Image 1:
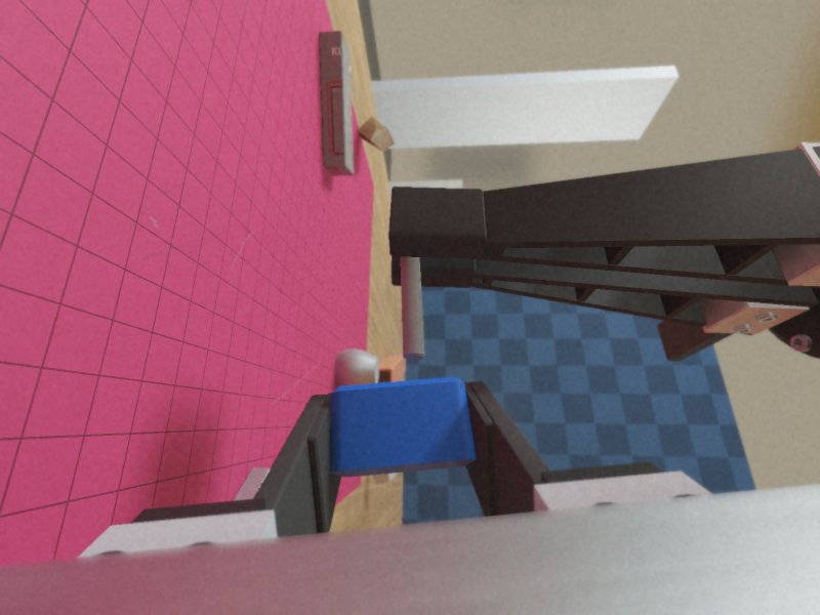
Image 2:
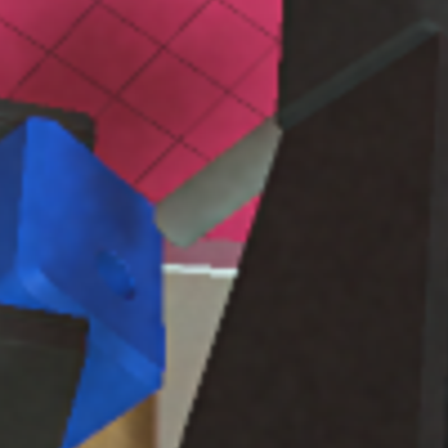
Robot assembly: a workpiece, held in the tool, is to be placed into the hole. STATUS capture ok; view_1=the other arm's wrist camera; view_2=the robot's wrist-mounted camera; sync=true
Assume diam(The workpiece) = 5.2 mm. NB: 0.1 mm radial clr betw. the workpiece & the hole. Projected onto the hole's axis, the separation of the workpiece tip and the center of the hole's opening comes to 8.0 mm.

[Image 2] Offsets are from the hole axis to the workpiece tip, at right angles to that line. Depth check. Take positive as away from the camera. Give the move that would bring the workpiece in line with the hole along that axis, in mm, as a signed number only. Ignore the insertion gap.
+1.0
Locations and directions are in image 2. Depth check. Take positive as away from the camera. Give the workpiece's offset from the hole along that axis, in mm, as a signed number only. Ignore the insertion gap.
-1.0
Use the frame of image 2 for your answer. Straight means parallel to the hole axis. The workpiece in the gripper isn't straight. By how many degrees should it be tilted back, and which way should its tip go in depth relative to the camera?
3.8°, tip toward the camera
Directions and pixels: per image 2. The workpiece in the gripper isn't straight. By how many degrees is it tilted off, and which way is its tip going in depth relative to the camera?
3.8°, tip away from the camera
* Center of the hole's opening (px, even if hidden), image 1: (414, 392)
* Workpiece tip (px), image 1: (414, 358)
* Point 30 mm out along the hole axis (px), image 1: (404, 280)
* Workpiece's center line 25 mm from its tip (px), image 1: (410, 267)
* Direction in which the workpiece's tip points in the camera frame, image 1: [0.03, 0.91, -0.41]
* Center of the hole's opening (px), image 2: (115, 273)
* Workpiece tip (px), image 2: (169, 227)
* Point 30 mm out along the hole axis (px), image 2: (351, 100)
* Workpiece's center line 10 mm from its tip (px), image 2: (244, 170)
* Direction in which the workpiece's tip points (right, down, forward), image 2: [-0.73, 0.57, 0.38]
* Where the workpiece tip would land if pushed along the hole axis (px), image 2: (109, 272)
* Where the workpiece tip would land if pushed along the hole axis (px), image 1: (417, 391)
